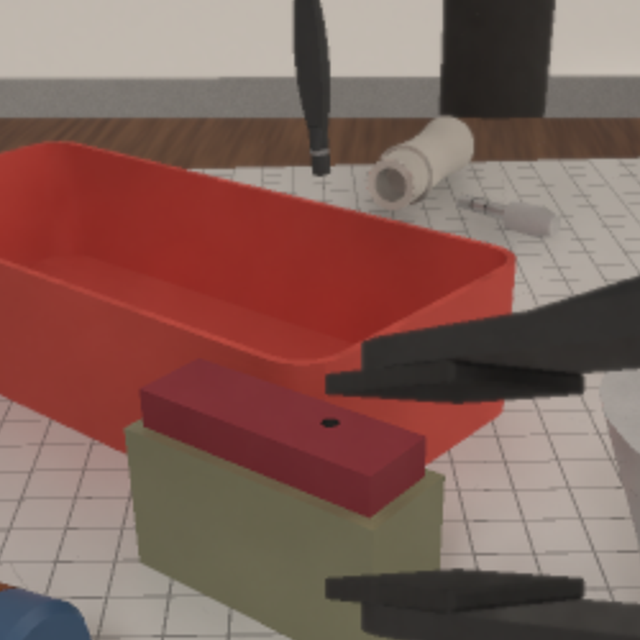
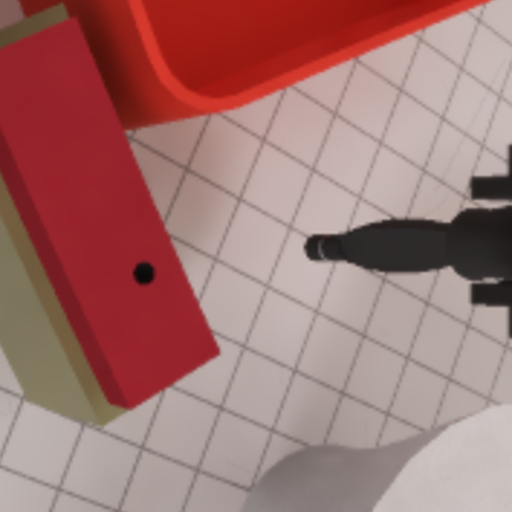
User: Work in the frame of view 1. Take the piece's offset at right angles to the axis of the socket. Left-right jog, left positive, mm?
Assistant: -1 mm

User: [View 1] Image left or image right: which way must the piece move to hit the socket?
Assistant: Image right

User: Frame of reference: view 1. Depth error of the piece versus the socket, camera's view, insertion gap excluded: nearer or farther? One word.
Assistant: farther

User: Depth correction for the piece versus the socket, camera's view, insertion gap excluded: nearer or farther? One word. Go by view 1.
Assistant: nearer

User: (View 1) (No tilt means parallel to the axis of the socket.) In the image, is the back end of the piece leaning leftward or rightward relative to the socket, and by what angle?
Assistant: Leftward, 4°

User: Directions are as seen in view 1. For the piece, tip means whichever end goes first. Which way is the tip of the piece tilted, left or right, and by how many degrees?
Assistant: Right, 4 degrees
